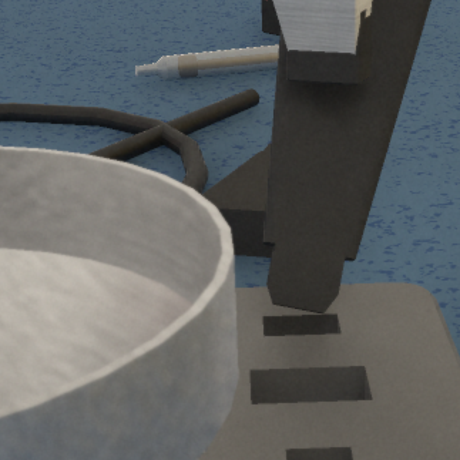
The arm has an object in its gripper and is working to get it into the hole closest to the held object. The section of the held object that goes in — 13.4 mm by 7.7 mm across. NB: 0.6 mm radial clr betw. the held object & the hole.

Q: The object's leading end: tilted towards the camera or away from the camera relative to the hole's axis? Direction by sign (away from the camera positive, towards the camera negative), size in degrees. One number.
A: -28

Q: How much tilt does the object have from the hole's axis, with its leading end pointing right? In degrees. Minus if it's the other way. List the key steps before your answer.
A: Leading end at x=298, y=308
30 mm back along its center line: x=326, y=156
If it were straight, that would be at x=295, y=158
The difference has a component of 31.6 px right
At about 5.33 px/mm, that's 31.6 / 5.33 = 5.9 mm
Its top leans asin(5.9 / 30) = 11° that way, so its leading end points left
=> -11

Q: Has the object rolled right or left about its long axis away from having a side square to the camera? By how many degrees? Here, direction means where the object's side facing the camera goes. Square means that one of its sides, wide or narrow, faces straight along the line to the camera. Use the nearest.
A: 4 degrees right

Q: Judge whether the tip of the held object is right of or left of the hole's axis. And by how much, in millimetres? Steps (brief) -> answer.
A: Leading end at x=298, y=308, hole at x=301, y=324
Gap along the axis ≈ 3.4 mm
Pushed straight in, it lands at x=298, y=324
Its miss has a component of 2.8 px left
Scale that way ≈ 5.2 px/mm
Offset = 2.8 / 5.2 = 0.5 mm
=> 0.5 mm left

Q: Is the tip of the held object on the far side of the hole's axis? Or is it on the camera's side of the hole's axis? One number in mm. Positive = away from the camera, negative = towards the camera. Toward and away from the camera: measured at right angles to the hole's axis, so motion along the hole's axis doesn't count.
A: +0.2

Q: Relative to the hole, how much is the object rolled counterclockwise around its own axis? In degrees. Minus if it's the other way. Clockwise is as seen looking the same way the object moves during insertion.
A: -1

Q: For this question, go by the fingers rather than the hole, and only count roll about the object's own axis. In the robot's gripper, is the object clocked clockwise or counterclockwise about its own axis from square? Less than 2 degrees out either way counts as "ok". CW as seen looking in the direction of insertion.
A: counterclockwise
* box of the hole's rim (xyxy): [262, 313, 341, 336]
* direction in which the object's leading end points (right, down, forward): [-0.19, 0.98, -0.09]
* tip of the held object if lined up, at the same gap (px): x=301, y=309
